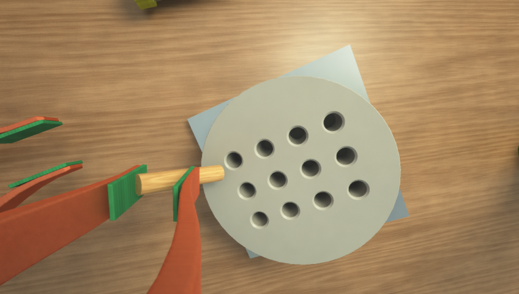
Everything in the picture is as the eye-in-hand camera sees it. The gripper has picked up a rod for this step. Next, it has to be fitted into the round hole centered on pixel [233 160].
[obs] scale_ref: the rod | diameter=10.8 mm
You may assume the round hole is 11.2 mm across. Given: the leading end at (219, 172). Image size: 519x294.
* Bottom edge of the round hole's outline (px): (233, 168)
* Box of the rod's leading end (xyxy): [214, 164, 224, 180]
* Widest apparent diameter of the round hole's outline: 16 px
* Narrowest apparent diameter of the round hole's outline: 15 px
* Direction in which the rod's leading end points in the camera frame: [0.67, -0.03, 0.74]
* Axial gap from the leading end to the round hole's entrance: 3 mm
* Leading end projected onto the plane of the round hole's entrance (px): (220, 171)
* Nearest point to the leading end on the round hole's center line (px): (232, 162)
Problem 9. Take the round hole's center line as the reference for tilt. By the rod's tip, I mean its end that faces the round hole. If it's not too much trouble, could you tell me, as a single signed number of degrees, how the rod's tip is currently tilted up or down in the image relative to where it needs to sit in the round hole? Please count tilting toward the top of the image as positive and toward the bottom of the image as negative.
-6°
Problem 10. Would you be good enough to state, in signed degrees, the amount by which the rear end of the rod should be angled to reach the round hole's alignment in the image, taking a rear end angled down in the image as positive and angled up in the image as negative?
+6°
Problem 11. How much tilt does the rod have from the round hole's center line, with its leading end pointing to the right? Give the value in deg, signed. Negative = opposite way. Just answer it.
33
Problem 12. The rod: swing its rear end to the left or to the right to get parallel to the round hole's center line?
Right
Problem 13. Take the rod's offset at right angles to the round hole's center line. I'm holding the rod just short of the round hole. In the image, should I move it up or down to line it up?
up
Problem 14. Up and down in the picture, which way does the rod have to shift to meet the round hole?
Up
